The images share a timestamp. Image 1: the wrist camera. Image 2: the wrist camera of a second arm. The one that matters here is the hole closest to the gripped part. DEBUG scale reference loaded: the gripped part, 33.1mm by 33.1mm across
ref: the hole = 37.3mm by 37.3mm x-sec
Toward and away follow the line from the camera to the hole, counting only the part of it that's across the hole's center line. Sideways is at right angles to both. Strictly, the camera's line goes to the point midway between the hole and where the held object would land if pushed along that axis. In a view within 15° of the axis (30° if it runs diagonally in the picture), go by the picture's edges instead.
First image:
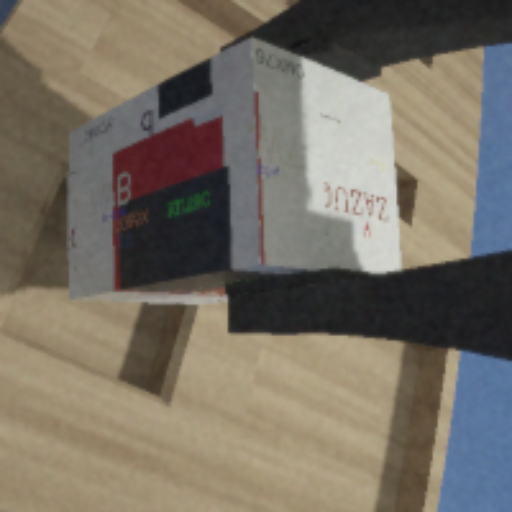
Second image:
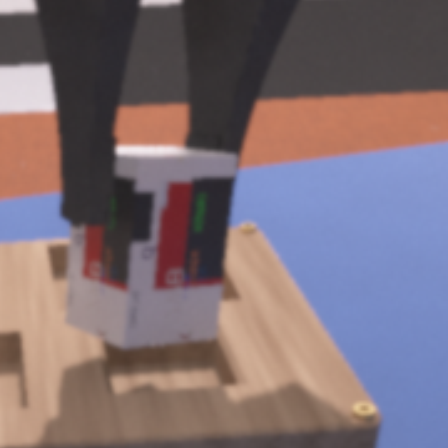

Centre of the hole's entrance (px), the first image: (113, 282)
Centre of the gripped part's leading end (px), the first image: (138, 222)
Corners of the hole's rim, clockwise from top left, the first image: (66, 172), (207, 248), (163, 395), (3, 324)
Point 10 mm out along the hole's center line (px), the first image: (133, 268)
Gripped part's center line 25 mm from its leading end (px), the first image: (220, 197)
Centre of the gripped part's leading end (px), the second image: (139, 330)
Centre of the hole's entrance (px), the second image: (167, 357)
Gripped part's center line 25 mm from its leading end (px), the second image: (146, 246)
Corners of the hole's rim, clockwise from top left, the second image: (101, 335), (215, 327), (240, 381), (115, 389)
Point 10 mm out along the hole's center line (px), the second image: (169, 327)
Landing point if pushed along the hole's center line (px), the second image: (138, 363)
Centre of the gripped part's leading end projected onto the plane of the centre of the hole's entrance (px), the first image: (117, 239)

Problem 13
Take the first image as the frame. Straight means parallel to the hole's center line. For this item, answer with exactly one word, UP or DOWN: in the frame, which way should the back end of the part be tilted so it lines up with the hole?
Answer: UP

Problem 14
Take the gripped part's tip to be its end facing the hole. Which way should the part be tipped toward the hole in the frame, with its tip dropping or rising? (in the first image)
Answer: dropping

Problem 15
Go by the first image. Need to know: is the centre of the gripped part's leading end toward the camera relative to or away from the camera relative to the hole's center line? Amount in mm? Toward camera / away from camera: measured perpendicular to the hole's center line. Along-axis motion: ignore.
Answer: 7 mm away

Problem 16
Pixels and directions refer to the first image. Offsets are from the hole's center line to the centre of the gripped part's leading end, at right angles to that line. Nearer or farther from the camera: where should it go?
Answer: nearer

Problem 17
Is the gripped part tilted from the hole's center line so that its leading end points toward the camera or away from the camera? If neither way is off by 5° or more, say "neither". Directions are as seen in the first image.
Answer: neither

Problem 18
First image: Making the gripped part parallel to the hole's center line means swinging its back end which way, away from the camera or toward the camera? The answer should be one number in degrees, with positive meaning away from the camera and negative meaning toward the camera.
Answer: -1

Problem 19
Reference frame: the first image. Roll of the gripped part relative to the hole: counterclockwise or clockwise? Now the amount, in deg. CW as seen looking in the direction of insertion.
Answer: 26° counterclockwise

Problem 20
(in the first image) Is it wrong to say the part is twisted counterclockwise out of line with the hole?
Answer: No
